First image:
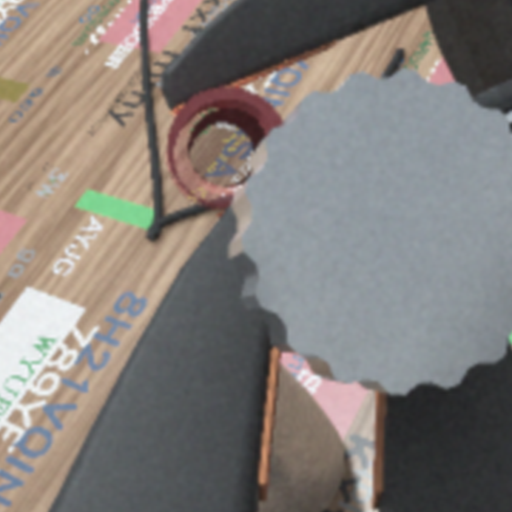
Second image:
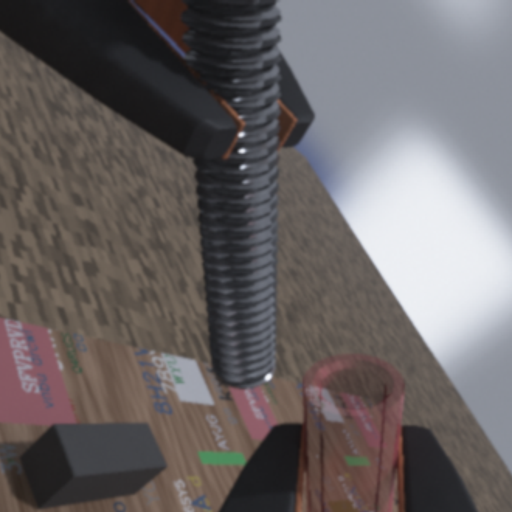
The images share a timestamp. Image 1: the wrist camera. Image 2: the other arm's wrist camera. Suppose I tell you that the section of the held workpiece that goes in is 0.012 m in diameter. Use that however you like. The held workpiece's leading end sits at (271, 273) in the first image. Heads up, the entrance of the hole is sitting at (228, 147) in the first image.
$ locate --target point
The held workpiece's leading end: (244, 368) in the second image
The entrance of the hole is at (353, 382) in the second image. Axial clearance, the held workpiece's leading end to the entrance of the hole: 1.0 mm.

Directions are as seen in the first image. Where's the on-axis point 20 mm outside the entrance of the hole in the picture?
(232, 141)

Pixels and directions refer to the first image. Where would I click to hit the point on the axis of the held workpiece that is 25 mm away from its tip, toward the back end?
(300, 262)

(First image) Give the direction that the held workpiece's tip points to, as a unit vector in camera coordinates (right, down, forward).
[-0.22, 0.20, 0.95]

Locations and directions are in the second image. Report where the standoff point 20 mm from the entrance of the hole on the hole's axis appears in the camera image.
(356, 287)

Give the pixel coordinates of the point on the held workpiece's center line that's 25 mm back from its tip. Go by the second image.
(240, 255)

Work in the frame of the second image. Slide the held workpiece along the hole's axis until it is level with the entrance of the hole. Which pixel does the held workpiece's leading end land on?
(244, 372)

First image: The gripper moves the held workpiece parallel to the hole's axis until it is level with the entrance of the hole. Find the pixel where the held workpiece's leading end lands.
(270, 272)

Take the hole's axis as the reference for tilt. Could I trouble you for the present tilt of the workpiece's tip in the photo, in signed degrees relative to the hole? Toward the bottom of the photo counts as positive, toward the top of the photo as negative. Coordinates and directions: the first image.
+8°

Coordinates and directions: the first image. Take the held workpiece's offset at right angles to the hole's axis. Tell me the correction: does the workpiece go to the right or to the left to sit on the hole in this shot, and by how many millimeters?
To the left, 6.8 millimeters

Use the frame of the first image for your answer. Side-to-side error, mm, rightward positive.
6.8 mm

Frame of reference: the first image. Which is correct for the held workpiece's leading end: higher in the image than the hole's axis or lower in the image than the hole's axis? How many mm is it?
19.8 mm lower

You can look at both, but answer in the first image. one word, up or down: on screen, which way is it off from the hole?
down

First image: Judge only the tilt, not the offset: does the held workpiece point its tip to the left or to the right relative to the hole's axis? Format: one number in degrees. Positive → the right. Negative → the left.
-5
